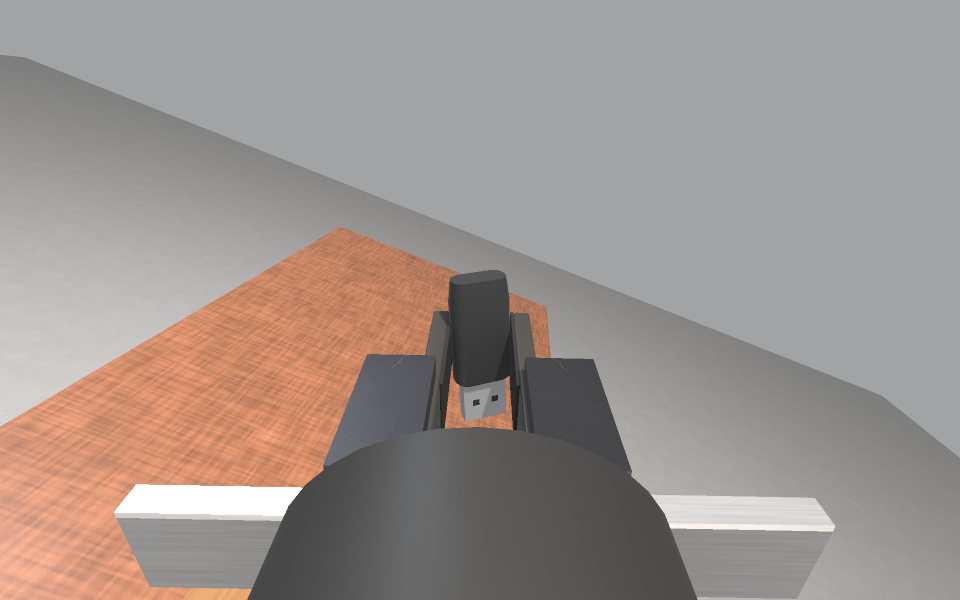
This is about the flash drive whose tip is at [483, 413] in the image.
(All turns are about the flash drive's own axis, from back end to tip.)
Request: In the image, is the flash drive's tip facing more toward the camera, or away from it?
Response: away
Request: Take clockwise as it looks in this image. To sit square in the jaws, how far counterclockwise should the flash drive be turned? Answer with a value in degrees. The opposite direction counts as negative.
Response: -19
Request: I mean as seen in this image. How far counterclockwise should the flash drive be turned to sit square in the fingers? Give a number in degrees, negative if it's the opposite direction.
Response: -19
